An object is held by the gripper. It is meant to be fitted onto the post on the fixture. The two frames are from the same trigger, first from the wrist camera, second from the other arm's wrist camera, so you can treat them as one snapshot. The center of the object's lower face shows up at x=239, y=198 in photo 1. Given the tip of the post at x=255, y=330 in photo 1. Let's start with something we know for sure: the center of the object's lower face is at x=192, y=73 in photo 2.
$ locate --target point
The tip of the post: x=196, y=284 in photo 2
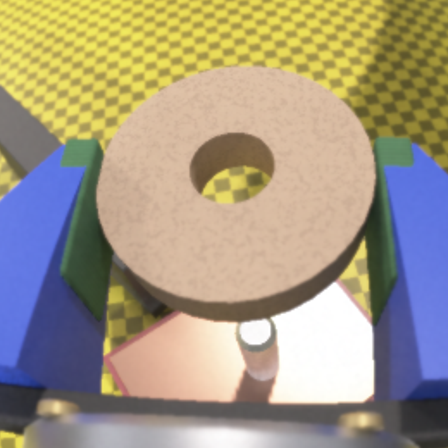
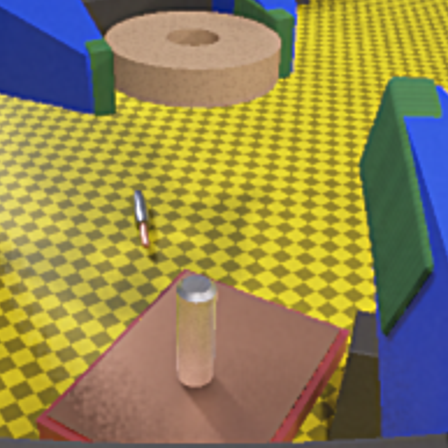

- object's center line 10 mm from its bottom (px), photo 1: x=232, y=169
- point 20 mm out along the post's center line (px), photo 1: x=250, y=309
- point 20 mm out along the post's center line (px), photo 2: x=197, y=238
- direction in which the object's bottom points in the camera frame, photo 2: [-0.01, 0.86, 0.51]
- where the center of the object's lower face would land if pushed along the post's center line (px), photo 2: x=191, y=286
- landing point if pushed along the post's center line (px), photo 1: x=262, y=329
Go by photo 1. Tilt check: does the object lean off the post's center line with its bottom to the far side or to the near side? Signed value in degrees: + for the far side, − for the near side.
+1.0
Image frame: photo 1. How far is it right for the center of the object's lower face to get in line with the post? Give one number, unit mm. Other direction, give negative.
-2.2
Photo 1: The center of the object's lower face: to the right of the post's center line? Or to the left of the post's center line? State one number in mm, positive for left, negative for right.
-2.2
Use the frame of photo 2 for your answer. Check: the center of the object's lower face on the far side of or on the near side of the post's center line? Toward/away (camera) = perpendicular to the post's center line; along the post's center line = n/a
near side
